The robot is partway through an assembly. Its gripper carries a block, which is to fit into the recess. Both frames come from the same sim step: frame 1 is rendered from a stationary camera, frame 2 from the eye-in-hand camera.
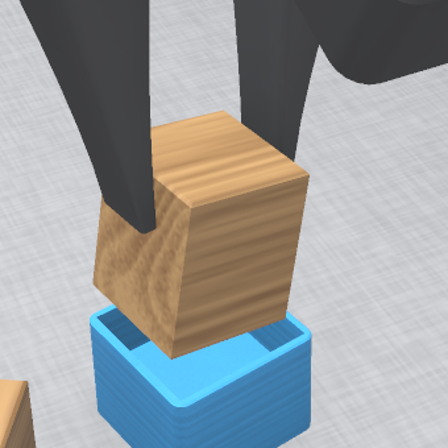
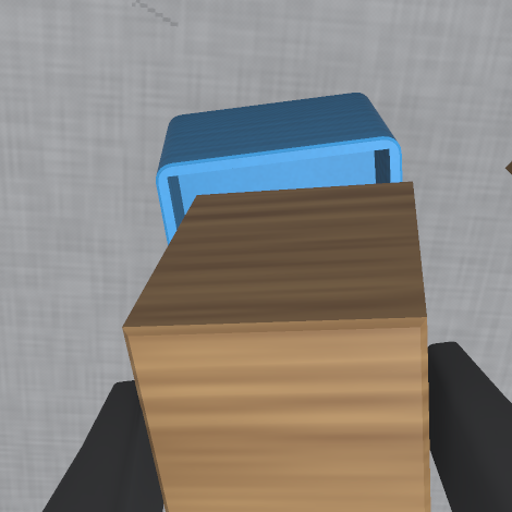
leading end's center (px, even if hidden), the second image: (311, 282)
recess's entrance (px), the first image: (199, 325)
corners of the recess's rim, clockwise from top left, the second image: (166, 176), (389, 148), (397, 339), (201, 362)
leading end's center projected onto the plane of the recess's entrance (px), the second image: (306, 259)
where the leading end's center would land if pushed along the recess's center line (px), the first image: (189, 331)
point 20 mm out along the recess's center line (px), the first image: (196, 253)
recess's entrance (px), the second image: (289, 262)
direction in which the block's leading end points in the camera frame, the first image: [-0.15, 0.90, 0.42]
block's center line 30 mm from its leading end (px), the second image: (291, 406)
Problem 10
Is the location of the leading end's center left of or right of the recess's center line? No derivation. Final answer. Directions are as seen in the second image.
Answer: right
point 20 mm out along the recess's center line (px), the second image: (300, 328)
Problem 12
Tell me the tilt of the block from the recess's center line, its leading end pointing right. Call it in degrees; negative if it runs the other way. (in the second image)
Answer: +10
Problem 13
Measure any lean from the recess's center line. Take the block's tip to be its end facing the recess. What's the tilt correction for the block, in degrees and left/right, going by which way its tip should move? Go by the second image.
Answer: 10° left
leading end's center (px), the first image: (188, 304)
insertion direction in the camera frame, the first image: [-0.01, 0.86, 0.52]
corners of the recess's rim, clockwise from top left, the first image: (96, 317), (216, 258), (304, 333), (180, 400)
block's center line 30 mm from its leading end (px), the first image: (204, 183)
